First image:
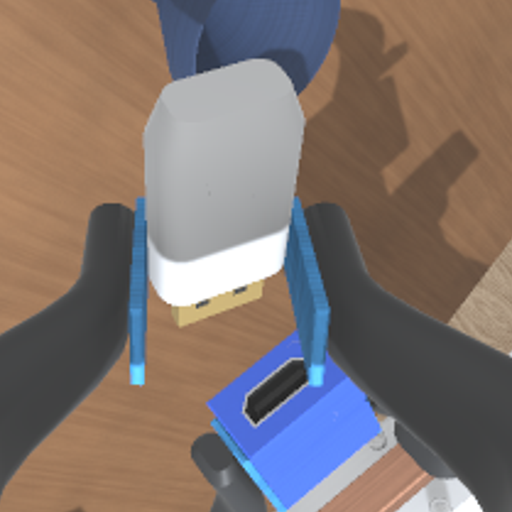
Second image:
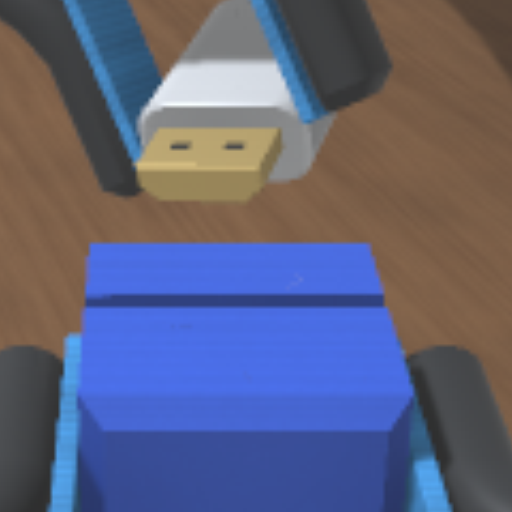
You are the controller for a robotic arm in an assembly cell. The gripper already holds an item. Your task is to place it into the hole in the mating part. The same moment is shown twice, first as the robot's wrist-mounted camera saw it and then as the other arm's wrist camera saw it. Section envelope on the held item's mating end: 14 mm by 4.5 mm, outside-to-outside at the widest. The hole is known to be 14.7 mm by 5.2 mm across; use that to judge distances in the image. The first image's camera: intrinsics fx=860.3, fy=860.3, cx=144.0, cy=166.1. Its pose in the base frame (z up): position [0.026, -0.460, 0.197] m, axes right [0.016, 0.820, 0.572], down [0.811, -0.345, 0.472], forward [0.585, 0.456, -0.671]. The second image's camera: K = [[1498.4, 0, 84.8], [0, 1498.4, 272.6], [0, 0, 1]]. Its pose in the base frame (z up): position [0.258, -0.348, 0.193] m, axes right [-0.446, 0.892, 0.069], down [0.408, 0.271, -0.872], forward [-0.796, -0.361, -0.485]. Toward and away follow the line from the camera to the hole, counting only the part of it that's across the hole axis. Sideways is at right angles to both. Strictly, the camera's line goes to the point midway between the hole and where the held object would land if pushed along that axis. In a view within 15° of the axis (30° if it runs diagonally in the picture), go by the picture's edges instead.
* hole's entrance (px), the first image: [278, 388]
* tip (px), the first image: [214, 302]
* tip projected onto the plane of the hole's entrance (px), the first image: [268, 389]
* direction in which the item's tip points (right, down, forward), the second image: [-0.35, 0.55, -0.76]
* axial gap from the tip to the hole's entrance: 31 mm
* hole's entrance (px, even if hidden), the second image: [226, 314]
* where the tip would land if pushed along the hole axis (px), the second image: [209, 325]
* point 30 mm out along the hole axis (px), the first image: [227, 303]
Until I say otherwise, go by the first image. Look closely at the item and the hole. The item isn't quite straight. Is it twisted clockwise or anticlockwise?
clockwise
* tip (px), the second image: [198, 184]
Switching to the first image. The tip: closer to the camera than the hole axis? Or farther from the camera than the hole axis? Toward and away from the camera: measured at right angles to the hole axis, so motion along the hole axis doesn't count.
farther
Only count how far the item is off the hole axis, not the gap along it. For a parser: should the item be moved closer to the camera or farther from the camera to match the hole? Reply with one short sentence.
It should be moved closer to the camera.
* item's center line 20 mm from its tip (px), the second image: [249, 98]
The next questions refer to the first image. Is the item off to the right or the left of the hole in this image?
The left
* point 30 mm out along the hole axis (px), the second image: [213, 179]
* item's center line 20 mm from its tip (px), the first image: [219, 217]
